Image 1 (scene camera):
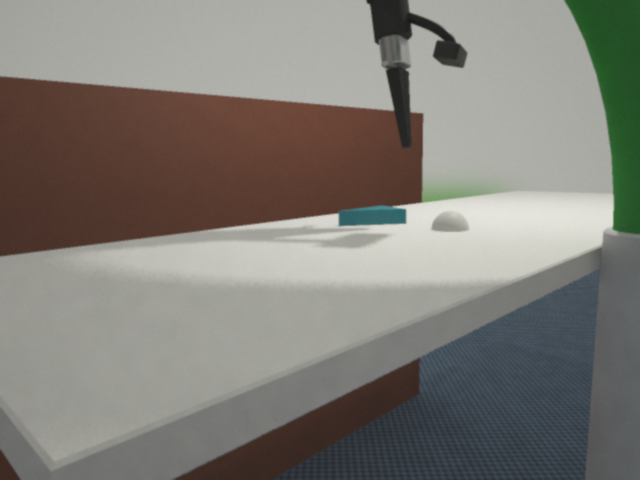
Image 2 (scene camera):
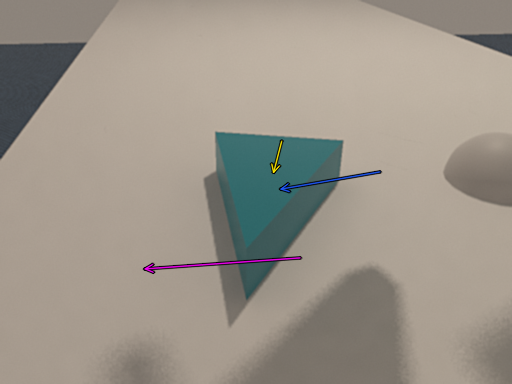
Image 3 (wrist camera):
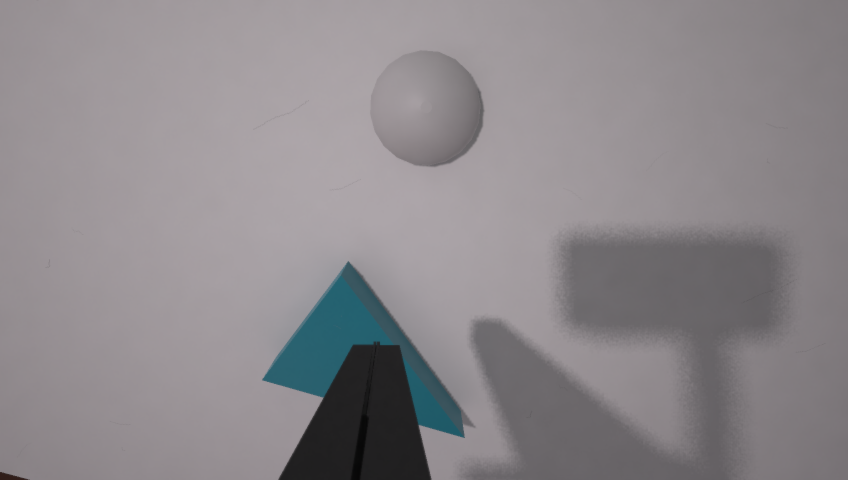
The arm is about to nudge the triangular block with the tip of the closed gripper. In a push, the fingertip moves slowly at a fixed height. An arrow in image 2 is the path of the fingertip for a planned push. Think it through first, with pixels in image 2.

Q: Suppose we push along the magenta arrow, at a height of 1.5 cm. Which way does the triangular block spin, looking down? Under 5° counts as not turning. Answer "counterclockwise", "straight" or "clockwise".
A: Center of mass: (269, 185)
Path: (300, 257) to (145, 268)
Looking along the push, its line passes 6.4 cm left of the center of mass.
Pushing on the left turns it clockwise.
Answer: clockwise
